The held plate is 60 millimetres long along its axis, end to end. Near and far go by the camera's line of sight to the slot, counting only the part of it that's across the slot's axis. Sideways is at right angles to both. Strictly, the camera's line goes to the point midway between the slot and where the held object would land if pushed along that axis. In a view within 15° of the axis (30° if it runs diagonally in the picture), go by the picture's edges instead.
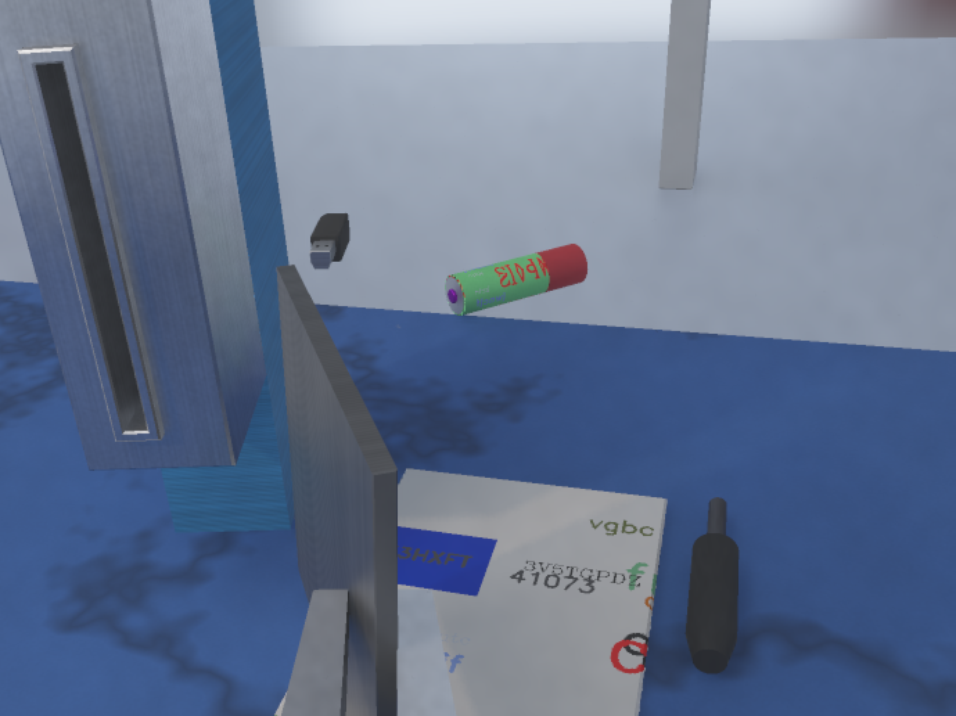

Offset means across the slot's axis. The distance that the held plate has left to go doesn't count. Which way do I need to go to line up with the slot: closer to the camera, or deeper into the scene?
Closer to the camera.
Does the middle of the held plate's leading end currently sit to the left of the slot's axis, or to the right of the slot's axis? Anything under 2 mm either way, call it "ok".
right
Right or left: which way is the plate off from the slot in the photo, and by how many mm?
Right, 42.1 mm
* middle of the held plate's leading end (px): (296, 430)
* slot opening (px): (96, 266)
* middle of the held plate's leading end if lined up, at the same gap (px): (90, 272)
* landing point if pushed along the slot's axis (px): (298, 422)
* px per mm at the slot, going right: 6.3
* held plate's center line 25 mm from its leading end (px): (327, 514)
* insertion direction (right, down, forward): [0.05, -0.51, 0.86]
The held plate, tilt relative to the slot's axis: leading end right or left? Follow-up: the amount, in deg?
17° left
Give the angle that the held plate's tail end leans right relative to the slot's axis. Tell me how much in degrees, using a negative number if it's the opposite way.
+17
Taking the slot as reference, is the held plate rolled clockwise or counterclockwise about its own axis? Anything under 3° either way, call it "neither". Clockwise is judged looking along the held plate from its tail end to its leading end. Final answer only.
clockwise
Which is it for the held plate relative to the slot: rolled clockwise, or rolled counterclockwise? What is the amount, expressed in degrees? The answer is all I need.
4° clockwise
